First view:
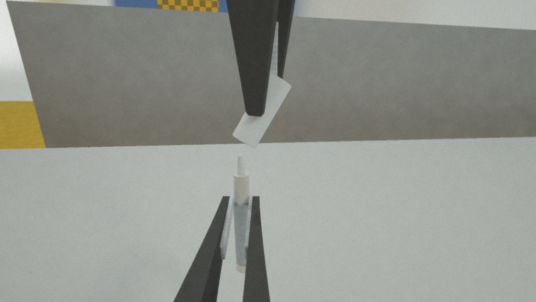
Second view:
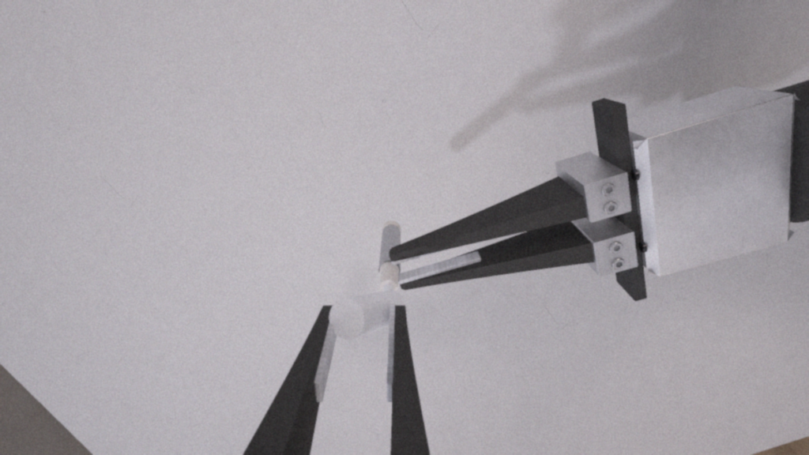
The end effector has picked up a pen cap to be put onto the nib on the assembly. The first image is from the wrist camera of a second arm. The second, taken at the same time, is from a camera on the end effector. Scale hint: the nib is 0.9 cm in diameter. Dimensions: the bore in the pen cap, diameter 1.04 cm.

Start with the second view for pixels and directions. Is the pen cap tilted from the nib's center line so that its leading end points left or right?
right

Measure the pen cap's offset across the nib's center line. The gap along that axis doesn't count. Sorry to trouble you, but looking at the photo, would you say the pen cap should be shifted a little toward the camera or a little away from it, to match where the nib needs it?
away

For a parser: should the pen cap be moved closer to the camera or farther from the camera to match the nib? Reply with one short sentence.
It should be moved farther from the camera.

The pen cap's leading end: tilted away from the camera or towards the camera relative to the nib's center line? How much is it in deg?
25° away

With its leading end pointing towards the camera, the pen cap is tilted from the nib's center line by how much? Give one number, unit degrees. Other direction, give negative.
-25

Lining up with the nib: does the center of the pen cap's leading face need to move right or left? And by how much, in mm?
2 mm left

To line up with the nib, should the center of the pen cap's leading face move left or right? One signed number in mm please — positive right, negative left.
-2
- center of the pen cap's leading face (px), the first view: x=243, y=141
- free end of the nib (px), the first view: x=240, y=155
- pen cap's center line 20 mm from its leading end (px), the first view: x=264, y=106
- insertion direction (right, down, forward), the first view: [0.00, 0.91, 0.41]
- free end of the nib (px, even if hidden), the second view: x=387, y=301
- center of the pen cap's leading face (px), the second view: x=391, y=306
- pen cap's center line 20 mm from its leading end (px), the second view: x=367, y=313
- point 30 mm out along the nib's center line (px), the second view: x=385, y=347
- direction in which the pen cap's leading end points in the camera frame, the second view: [0.40, 0.04, 0.91]
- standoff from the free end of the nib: 9 mm
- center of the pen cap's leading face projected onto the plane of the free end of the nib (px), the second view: x=392, y=295
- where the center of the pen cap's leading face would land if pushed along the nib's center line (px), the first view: x=244, y=157
